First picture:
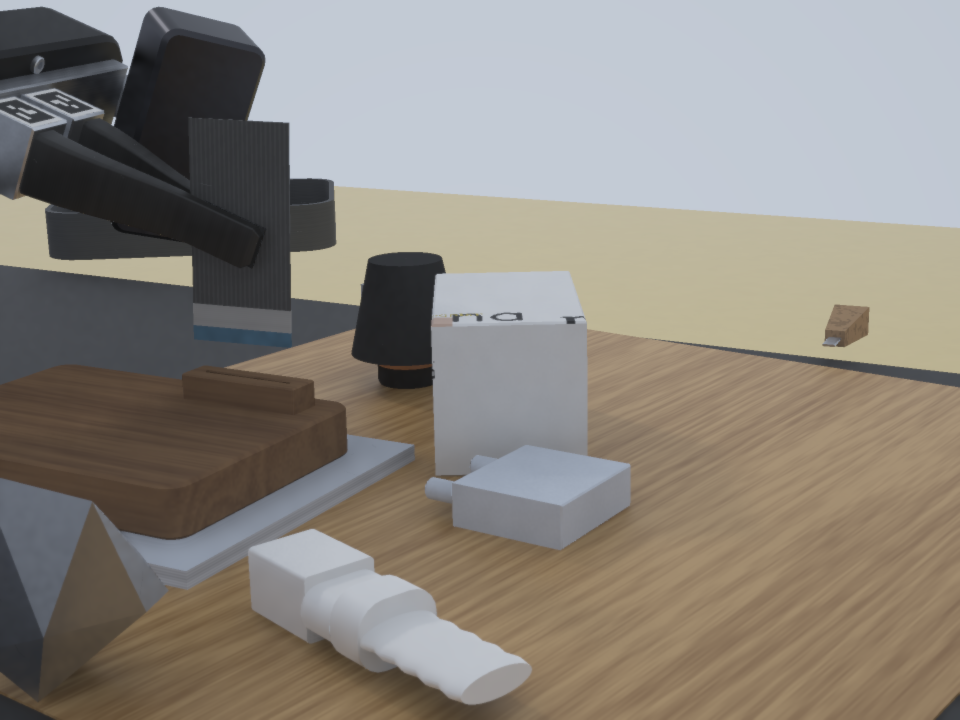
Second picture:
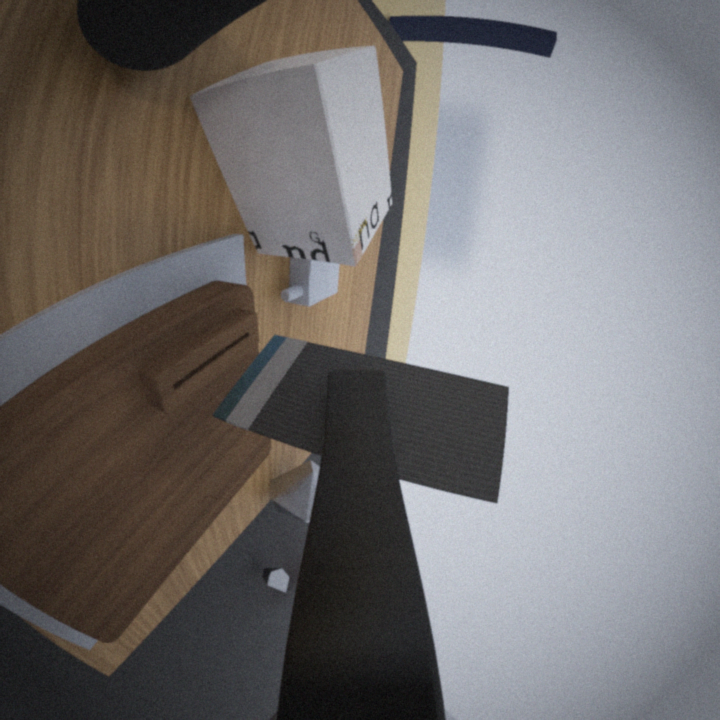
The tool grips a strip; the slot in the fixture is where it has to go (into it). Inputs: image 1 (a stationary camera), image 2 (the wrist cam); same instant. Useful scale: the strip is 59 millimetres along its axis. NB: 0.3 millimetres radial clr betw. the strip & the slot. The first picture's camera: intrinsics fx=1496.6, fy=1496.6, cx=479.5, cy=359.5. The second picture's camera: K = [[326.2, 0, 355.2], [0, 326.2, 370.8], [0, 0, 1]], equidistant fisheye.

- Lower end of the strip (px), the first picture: (242, 343)
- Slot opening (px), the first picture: (247, 376)
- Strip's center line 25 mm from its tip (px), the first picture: (240, 251)
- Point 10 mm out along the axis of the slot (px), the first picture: (244, 340)
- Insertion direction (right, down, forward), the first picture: [0.02, 0.97, 0.26]
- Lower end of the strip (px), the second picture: (245, 372)
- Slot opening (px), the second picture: (215, 357)
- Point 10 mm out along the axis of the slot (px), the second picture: (245, 367)
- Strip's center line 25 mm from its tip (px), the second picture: (342, 398)
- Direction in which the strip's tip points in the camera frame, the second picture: [-0.94, -0.22, 0.28]
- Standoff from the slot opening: 10 mm
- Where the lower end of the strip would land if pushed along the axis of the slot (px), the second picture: (217, 362)
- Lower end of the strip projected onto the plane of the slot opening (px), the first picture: (244, 378)
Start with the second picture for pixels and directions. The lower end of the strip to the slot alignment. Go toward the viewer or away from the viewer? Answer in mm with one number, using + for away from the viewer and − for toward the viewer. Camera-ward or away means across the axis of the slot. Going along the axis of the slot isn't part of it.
-1
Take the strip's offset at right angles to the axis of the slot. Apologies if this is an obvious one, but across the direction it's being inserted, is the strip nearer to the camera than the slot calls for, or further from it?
further
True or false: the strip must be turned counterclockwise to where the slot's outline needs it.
False
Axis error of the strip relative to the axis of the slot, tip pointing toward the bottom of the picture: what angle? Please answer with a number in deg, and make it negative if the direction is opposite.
2
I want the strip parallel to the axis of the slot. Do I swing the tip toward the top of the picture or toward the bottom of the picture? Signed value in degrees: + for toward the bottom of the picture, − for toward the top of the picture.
-2
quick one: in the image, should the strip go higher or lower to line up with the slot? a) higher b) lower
a
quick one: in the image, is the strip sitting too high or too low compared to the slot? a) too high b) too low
b
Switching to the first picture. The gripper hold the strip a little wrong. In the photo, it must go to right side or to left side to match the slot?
Right side
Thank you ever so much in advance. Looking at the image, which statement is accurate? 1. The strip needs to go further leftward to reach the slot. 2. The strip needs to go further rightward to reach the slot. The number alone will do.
2
